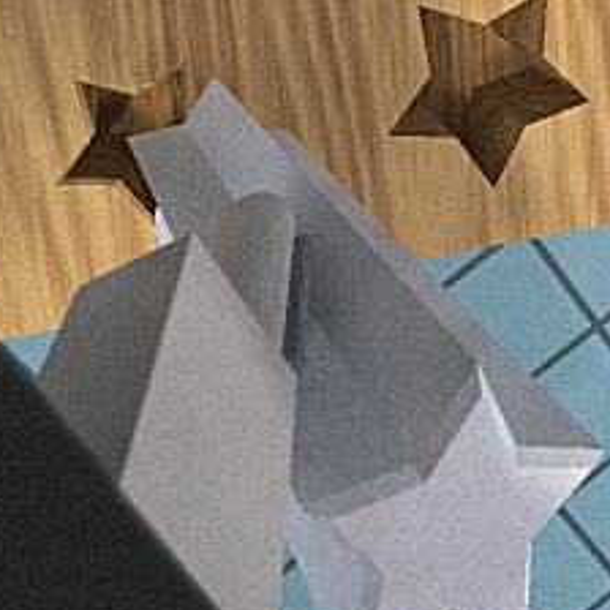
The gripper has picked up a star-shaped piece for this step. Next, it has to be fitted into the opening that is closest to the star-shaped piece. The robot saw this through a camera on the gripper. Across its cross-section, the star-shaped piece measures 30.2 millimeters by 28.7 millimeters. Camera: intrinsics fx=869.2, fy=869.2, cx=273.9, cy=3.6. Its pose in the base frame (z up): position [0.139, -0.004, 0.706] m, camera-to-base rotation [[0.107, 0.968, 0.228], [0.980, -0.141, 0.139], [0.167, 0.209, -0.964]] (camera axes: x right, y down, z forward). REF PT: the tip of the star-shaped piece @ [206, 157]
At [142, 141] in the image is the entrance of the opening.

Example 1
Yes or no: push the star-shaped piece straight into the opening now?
No. Swing the star-shaped piece's rear end 9 deg to the left, pivoting on its tip. Roll it 25 deg clockwise, as seen from its rear end. Move the star-shaped piece 11.5 mm to the left. Then slide it straight in.

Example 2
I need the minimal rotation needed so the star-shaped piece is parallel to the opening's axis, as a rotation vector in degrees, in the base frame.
[9, -1, 0]

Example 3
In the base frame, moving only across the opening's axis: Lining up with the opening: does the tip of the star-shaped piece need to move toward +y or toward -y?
-y

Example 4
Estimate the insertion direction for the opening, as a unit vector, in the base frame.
[0.00, 0.00, -1.00]

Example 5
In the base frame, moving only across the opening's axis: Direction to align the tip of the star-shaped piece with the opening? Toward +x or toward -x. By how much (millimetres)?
0.0 mm

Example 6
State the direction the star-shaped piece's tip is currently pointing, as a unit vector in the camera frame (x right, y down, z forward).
[-0.32, -0.20, 0.93]

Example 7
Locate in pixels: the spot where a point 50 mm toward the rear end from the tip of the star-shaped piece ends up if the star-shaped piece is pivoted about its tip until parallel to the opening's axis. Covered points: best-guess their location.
[243, 308]

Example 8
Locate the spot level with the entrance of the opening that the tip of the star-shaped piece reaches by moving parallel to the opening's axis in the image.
[200, 131]
